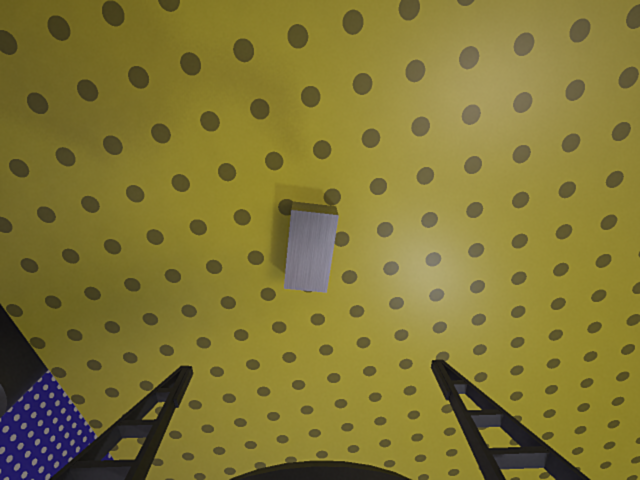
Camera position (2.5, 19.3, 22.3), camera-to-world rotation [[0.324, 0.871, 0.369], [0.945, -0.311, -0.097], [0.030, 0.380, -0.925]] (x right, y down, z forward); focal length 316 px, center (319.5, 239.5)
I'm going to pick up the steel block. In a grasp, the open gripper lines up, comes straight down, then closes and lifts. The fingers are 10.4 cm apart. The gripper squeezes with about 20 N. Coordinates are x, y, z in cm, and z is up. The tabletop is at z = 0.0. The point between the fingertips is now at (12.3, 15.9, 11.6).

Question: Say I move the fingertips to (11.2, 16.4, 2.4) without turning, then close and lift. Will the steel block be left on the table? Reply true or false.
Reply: true

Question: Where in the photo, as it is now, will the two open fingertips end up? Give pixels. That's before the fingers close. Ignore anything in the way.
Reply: (237, 254) and (387, 252)

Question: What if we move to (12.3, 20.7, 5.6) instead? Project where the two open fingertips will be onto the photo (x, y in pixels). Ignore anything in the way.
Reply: (301, 270) and (474, 267)

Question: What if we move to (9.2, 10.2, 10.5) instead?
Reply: (52, 335) and (286, 329)
